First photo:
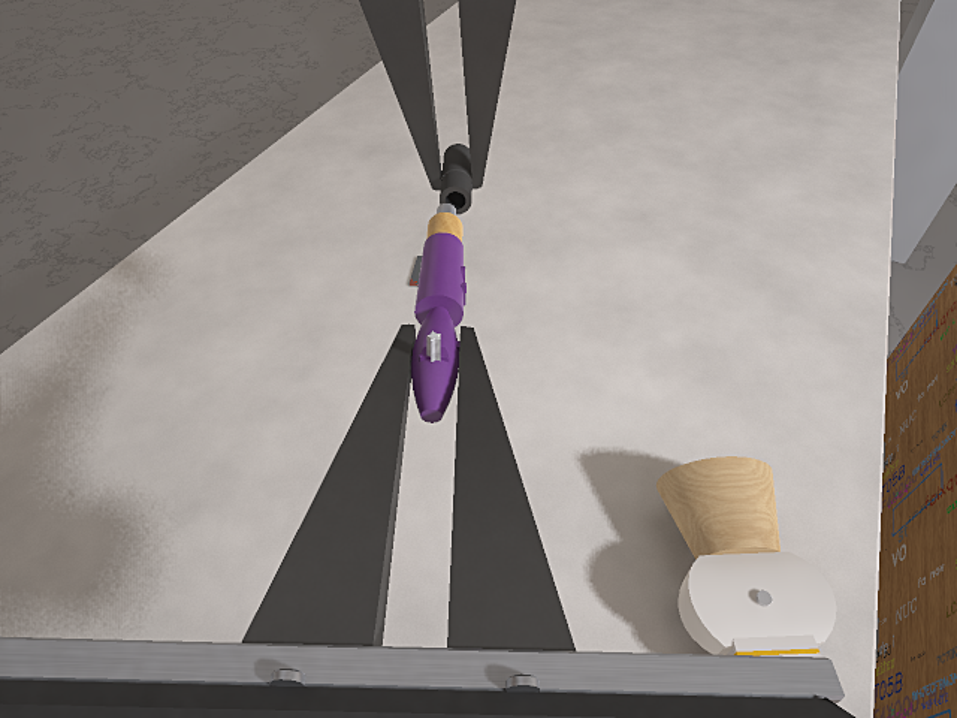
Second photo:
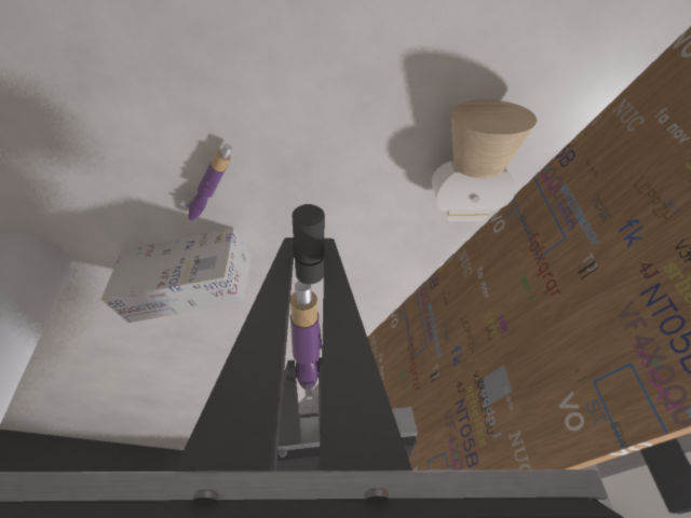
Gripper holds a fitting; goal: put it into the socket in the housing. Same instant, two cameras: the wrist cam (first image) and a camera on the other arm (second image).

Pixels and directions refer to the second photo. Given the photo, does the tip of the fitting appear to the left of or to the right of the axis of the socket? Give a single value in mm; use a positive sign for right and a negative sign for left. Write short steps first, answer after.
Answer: Leading end at (303, 285), socket at (309, 273)
Gap along the axis ≈ 6.5 mm
Pushed straight in, it lands at (302, 274)
Its miss has a component of 7.3 px left
Scale that way ≈ 2.71 px/mm
Offset = 7.3 / 2.71 = 2.7 mm
Answer: -2.7

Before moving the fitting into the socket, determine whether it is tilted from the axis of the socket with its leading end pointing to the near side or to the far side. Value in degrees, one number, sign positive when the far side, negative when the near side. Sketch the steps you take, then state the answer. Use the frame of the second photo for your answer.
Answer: Leading end at (303, 285)
50 mm back along its center line: (306, 354)
If it were straight, that would be at (306, 354)
The difference has a component of 0.0 px to the near side
At about 1.89 px/mm, that's 0.0 / 1.89 = 0.0 mm
Its tail end leans asin(0.0 / 50) = 0° that way
Answer: 0

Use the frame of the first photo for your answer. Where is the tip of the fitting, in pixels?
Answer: (446, 211)

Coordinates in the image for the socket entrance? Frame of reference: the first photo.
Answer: (455, 200)

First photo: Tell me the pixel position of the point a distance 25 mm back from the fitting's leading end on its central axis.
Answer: (442, 259)

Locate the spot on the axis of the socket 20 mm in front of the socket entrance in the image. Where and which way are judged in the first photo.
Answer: (453, 236)

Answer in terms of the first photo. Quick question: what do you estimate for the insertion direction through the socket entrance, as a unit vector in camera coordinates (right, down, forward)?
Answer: [0.01, -0.73, 0.68]

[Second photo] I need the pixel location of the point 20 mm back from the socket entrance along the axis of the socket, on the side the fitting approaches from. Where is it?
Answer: (310, 306)

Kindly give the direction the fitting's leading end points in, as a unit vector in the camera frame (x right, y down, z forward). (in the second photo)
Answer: [0.04, -0.69, -0.73]

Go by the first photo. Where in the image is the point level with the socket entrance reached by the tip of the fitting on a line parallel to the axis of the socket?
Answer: (447, 200)

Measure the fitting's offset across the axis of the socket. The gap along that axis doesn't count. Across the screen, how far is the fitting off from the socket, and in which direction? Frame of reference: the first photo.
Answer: 2.7 mm to the left

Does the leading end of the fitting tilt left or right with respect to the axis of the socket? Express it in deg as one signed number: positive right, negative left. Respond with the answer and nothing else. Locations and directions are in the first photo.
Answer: 0

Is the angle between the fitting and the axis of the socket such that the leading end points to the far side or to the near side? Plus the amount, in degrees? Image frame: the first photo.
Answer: 0°
